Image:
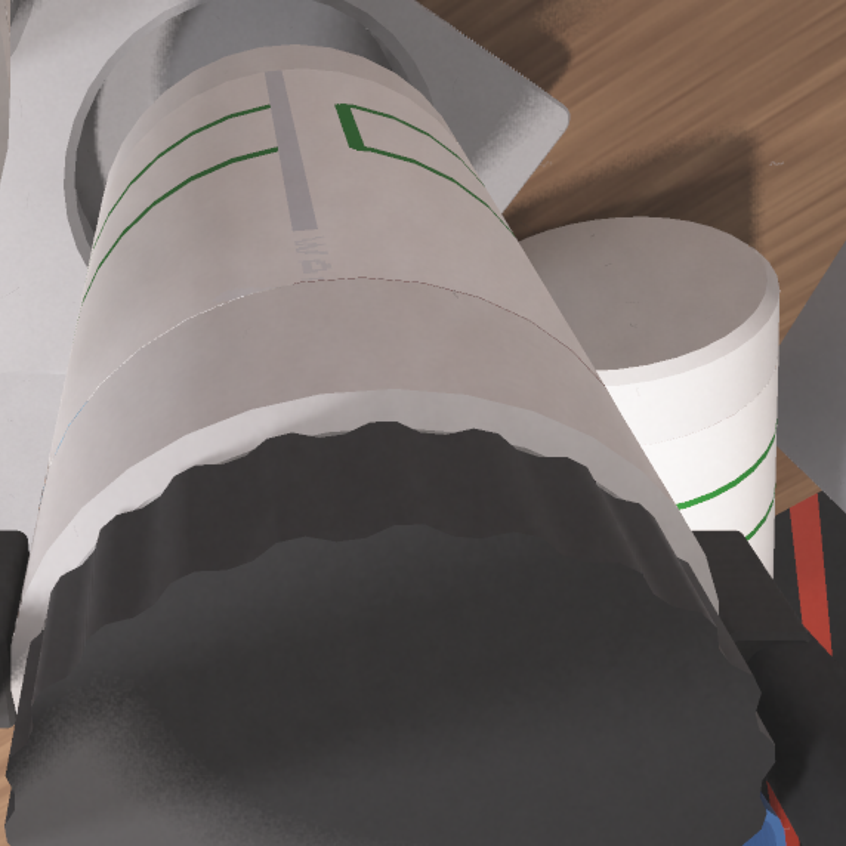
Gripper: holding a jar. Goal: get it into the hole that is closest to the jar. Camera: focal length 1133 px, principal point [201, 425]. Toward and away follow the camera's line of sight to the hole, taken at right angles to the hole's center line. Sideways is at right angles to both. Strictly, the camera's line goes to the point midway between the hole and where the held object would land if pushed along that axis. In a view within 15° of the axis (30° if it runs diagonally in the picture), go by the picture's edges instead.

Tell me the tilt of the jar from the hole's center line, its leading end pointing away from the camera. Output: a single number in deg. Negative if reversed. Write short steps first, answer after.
Leading end at [285, 230]
50 mm back along its center line: [310, 385]
If it were straight, that would be at [366, 387]
The difference has a component of 24.8 px towards the camera
At about 6.65 px/mm, that's 24.8 / 6.65 = 3.7 mm
Its tail end leans asin(3.7 / 50) = 4° that way, so its leading end points away from the camera
=> 4
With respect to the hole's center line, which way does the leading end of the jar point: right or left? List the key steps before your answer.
Leading end at [285, 230]
50 mm back along its center line: [310, 385]
If it were straight, that would be at [366, 387]
The difference has a component of 48.4 px left
At about 8.09 px/mm, that's 48.4 / 8.09 = 6.0 mm
Its tail end leans asin(6.0 / 50) = 7° that way, so its leading end points right
=> Right
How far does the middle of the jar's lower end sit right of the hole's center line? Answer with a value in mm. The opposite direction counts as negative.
0.9
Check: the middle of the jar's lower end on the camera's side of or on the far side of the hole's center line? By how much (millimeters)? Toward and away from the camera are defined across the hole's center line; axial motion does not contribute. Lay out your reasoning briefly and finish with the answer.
Leading end at [285, 230], hole at [255, 183]
Gap along the axis ≈ 25.8 mm
Pushed straight in, it lands at [256, 174]
Its miss has a component of 7.7 px towards the camera
Scale that way ≈ 5.16 px/mm
Offset = 7.7 / 5.16 = 1.5 mm
=> Camera's side, 1.5 mm
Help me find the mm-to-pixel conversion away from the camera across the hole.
5.1
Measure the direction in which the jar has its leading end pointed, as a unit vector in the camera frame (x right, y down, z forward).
[0.00, -0.53, 0.85]
